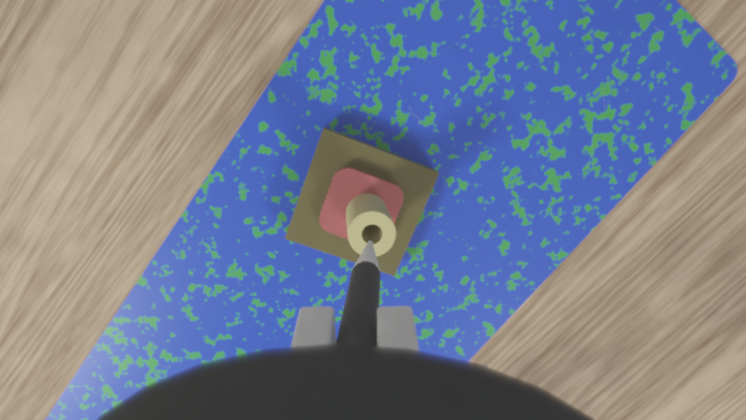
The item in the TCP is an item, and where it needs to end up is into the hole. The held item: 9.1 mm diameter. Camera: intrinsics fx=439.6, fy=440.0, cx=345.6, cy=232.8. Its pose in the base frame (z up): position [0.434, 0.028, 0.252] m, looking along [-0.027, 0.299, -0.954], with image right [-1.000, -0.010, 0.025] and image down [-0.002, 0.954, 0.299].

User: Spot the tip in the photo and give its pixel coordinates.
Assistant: [370, 242]

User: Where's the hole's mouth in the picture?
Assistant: [372, 234]

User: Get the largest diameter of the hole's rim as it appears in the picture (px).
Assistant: 21 px

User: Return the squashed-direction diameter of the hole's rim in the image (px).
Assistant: 20 px

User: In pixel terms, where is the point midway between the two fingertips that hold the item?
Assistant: [356, 335]

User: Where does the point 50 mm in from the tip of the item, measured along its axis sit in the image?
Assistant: [363, 294]

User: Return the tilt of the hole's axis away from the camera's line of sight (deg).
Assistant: 18°

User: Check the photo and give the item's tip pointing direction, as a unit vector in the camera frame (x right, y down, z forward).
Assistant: [0.09, -0.27, 0.96]

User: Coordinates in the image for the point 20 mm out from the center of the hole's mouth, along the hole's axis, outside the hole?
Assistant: [375, 248]

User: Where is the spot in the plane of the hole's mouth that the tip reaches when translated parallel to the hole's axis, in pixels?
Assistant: [364, 220]

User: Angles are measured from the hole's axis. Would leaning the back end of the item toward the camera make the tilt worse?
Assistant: Yes

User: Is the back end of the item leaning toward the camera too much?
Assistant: Yes

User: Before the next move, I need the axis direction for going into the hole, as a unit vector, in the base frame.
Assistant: [0.00, 0.00, -1.00]

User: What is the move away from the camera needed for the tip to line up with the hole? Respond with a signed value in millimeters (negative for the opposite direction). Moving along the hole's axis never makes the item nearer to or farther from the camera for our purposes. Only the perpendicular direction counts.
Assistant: 7

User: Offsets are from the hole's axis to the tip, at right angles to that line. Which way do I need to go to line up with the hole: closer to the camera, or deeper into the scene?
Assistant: Deeper into the scene.

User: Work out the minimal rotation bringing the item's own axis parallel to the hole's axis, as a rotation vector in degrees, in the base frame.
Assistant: [-2, -7, 0]

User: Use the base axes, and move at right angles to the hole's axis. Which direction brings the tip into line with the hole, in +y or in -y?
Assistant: +y

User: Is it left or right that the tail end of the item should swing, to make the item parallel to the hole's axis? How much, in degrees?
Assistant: right, 6°

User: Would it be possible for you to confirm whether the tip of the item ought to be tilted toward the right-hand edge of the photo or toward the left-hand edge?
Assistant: It ought to be tilted toward the left-hand edge.

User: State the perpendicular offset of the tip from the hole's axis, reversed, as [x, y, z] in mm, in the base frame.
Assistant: [-3.6, 6.8, 0.0]

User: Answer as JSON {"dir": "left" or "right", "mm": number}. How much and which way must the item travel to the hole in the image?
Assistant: {"dir": "right", "mm": 2}

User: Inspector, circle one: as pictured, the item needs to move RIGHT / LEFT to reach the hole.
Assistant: Right

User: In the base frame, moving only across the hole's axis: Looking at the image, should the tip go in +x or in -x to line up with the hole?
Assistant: -x
